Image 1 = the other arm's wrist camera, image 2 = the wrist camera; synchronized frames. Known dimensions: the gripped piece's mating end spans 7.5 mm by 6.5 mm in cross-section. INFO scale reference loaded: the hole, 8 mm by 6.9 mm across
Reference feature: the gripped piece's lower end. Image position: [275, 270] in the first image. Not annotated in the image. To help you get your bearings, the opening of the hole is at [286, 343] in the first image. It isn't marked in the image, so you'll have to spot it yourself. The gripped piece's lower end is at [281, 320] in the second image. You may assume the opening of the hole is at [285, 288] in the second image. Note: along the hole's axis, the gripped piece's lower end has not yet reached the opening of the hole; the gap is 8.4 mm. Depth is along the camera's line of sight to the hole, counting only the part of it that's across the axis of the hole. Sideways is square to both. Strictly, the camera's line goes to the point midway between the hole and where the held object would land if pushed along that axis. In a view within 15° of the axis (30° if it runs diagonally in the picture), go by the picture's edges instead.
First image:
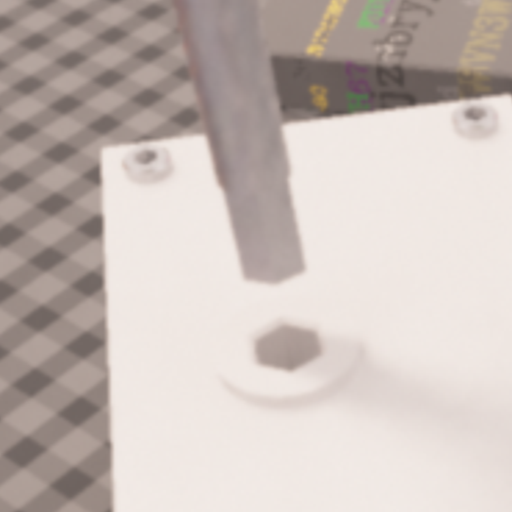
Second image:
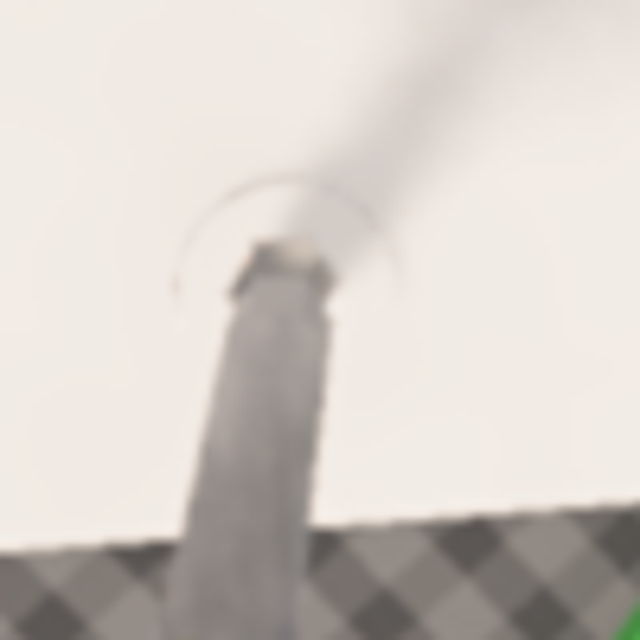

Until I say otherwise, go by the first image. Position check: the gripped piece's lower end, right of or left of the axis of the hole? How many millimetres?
0.5 mm right

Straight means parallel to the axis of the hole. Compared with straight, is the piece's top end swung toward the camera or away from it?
The top end is swung away from the camera.

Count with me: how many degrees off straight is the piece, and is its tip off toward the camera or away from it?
11 degrees, toward the camera.

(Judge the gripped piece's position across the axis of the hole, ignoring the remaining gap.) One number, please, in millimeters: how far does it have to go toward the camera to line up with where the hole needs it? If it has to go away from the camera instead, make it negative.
+1.5 mm

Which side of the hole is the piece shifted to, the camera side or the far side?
The far side, 1.5 mm.

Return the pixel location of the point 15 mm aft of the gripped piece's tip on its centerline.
[243, 126]

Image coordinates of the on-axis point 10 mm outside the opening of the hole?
[269, 267]

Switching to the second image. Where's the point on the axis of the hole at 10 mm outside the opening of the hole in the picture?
[306, 331]

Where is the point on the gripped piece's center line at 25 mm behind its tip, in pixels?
[259, 449]

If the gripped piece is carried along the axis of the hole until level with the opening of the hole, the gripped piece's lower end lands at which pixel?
[265, 284]

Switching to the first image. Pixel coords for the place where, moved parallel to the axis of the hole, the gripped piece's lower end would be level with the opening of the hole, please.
[289, 333]
